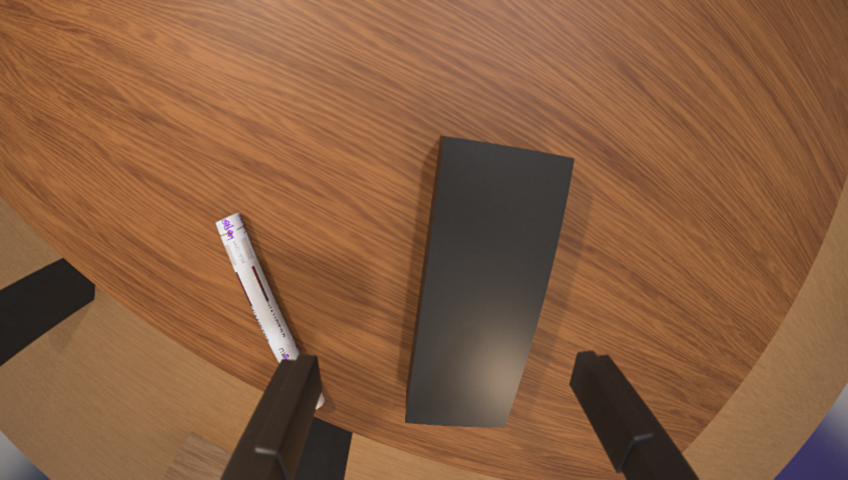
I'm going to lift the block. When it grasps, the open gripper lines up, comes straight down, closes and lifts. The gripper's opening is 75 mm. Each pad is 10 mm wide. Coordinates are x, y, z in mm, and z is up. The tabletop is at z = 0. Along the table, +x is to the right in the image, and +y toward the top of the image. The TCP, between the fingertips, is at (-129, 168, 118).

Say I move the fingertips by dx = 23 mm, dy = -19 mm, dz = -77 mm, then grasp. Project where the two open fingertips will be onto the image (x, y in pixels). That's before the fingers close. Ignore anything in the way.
(407, 310) and (553, 308)

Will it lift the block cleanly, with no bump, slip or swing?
No.

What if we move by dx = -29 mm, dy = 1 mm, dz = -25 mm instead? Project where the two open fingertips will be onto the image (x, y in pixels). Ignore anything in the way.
(259, 325) and (467, 331)

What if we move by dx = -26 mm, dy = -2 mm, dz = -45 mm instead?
(285, 306) and (468, 309)

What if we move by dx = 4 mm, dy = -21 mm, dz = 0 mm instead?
(340, 423) and (569, 415)

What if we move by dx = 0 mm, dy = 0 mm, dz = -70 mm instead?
(355, 280) and (517, 280)
